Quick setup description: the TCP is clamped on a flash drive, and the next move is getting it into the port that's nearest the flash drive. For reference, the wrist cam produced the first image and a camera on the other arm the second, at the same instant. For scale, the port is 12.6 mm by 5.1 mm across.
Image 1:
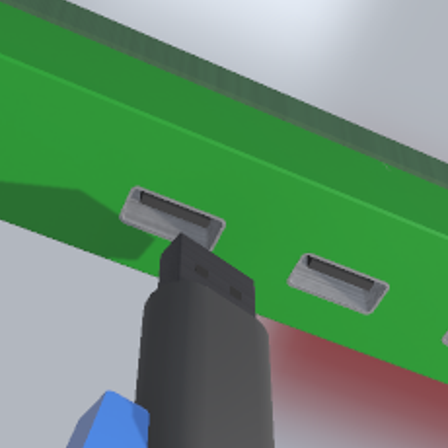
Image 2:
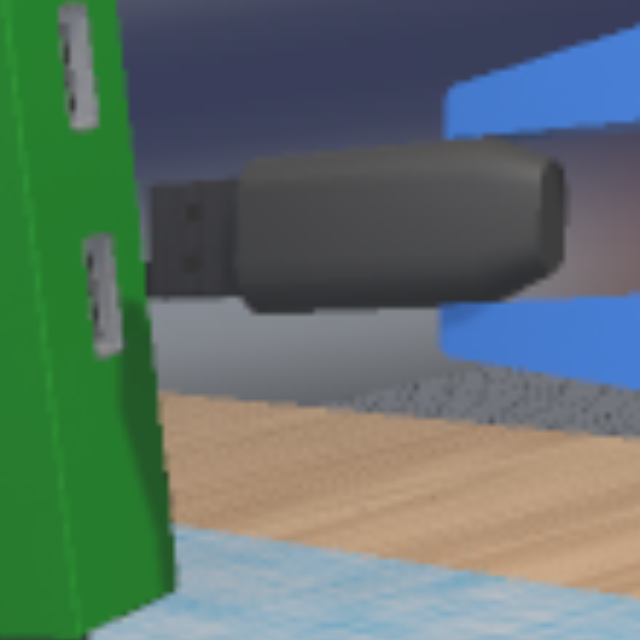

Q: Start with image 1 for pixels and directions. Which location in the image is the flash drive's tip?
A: (207, 267)
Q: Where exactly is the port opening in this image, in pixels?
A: (172, 220)
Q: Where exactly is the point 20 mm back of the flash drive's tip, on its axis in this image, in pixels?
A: (205, 368)
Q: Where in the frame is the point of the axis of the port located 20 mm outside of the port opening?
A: (166, 313)
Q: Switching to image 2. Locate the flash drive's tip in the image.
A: (157, 243)
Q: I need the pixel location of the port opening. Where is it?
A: (103, 295)
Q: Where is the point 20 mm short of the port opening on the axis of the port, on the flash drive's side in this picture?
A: (265, 286)
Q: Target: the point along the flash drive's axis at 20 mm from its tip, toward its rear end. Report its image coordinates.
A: (324, 232)
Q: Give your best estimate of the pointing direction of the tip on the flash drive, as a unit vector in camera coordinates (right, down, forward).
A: [-0.79, -0.04, 0.61]
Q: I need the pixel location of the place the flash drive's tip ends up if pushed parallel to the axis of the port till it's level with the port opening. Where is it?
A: (99, 247)
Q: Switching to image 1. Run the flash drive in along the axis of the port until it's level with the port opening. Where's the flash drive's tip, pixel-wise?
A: (208, 235)
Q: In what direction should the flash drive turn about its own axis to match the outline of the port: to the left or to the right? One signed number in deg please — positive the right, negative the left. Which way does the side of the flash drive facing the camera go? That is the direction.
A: -14
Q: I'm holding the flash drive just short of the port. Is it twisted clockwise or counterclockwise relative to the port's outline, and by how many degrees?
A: Clockwise, 14 degrees.
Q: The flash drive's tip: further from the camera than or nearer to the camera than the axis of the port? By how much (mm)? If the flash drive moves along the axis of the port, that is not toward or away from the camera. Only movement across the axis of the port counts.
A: further, 2 mm
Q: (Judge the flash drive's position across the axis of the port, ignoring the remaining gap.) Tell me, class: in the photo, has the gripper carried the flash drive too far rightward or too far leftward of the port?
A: It has carried it too far rightward.
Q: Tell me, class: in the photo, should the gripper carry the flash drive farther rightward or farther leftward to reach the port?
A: It should carry it farther leftward.
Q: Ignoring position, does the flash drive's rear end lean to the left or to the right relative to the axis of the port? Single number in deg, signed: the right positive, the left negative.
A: 0
